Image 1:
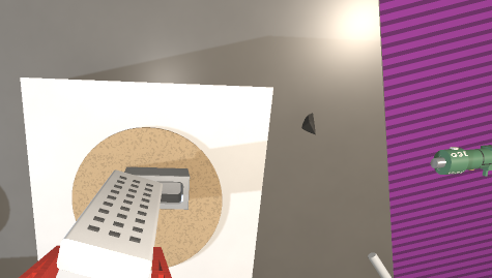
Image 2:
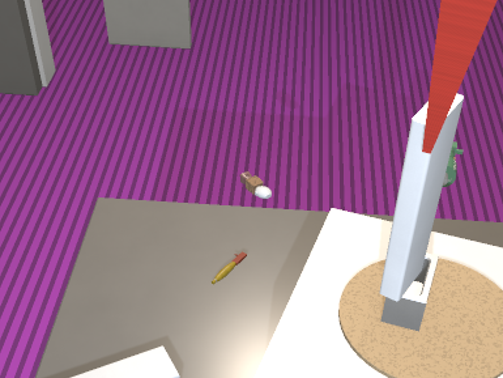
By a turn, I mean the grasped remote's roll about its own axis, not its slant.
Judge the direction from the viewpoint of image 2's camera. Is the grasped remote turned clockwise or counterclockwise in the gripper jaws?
Clockwise

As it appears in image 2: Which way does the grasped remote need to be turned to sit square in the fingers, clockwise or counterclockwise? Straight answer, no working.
Counterclockwise

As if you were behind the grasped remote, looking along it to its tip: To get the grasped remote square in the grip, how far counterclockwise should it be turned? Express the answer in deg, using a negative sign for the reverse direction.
15
